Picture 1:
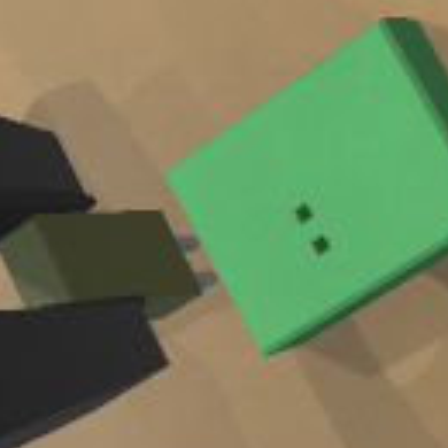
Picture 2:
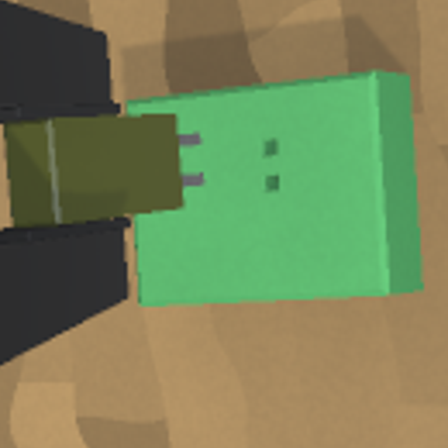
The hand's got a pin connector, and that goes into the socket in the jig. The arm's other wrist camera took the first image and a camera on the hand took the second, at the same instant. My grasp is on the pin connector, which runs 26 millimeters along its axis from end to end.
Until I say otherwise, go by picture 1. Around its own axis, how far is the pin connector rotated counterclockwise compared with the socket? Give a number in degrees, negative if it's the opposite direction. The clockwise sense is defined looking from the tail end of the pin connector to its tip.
-0.5

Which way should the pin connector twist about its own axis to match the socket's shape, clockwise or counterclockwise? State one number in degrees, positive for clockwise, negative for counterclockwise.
-0.5

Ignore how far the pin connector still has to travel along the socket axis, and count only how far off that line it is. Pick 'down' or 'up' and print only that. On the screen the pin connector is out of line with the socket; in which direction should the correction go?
up

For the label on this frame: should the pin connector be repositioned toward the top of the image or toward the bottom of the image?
Top

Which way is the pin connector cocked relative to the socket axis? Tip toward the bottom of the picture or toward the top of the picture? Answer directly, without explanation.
down

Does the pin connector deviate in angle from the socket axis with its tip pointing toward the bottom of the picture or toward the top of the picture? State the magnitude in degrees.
down, 3.1 degrees

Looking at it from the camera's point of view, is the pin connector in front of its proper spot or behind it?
behind

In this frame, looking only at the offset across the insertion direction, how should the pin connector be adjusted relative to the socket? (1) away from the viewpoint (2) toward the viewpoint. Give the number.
2
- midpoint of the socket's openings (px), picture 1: (312, 229)
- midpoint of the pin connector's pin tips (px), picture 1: (202, 260)
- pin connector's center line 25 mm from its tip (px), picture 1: (43, 274)
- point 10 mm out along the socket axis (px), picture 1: (266, 238)
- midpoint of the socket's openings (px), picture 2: (270, 165)
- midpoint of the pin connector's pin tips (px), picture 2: (197, 159)
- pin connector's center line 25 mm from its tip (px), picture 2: (37, 173)
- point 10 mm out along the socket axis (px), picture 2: (222, 164)
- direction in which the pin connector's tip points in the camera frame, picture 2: [0.53, -0.10, 0.84]
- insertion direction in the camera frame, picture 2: [0.53, -0.04, 0.85]
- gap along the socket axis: 19.0 mm
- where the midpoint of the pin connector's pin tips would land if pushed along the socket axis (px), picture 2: (291, 161)
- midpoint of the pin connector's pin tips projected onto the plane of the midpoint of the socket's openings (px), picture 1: (294, 242)
